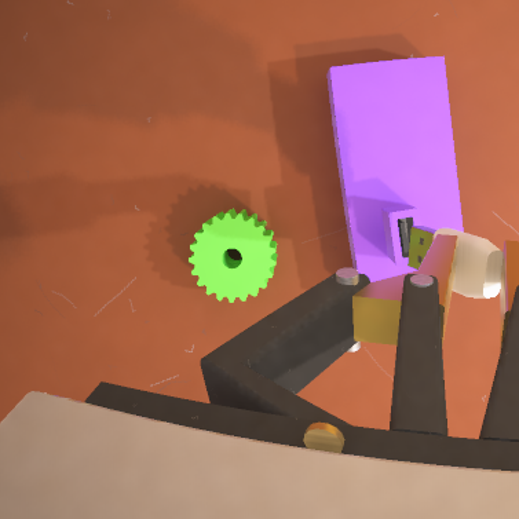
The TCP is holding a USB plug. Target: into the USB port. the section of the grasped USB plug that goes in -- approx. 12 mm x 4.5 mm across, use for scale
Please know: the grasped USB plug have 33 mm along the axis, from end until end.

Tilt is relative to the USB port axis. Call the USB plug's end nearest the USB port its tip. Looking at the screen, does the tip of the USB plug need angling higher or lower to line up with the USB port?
Lower
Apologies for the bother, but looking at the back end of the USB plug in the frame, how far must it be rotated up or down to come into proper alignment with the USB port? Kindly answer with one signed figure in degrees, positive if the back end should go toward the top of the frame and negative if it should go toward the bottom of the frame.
+5°
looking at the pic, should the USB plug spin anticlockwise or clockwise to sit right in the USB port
anticlockwise
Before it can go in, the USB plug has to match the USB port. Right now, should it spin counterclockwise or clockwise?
counterclockwise
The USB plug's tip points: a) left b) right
a
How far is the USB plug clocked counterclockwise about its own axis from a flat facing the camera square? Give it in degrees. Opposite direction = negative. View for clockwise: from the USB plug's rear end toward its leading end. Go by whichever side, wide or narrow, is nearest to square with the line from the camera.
+18
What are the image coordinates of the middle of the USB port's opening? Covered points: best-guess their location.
(407, 237)
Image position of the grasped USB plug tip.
(415, 245)
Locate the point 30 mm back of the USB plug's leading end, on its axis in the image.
(485, 271)
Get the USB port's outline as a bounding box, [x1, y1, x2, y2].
[397, 216, 417, 258]
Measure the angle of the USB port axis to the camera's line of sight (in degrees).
15°
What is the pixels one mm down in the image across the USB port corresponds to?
3.2
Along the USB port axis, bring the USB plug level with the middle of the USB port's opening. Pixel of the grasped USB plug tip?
(407, 240)
